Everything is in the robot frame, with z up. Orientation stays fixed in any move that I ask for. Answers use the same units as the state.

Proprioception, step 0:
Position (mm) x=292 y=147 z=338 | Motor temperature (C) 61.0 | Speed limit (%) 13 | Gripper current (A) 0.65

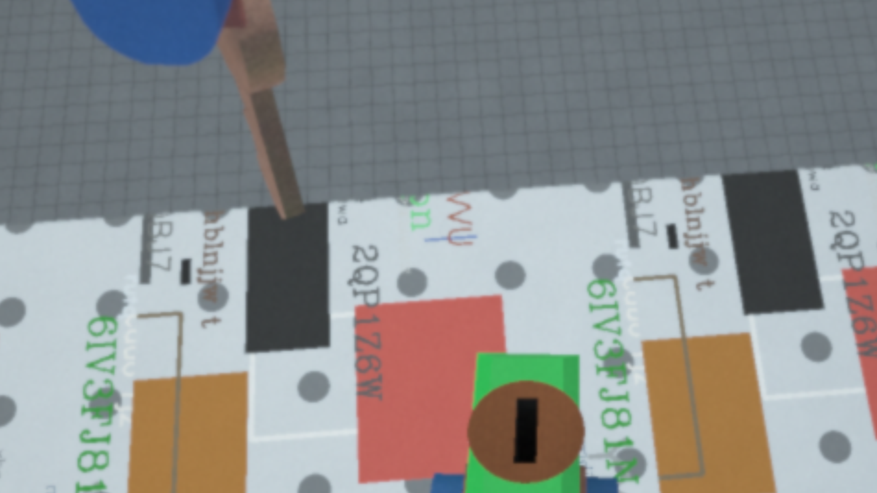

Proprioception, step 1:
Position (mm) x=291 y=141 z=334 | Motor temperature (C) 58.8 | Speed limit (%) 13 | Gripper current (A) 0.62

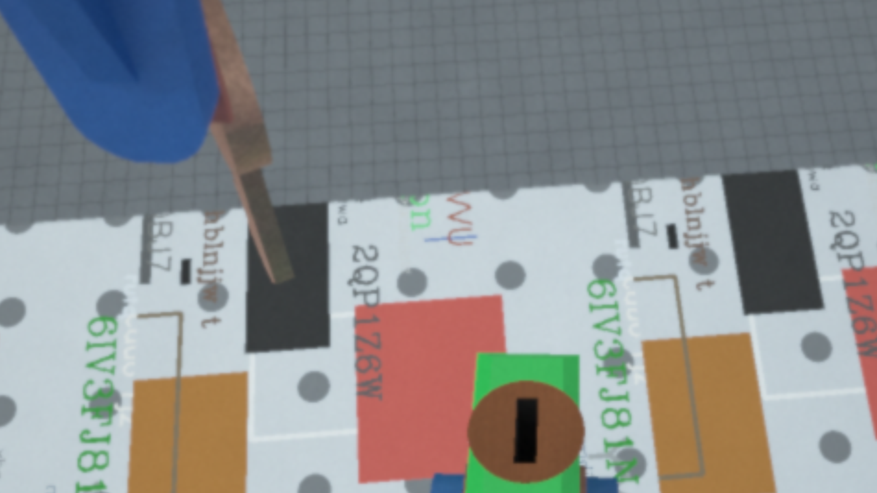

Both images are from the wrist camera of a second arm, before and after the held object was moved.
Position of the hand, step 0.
x=292 y=147 z=338
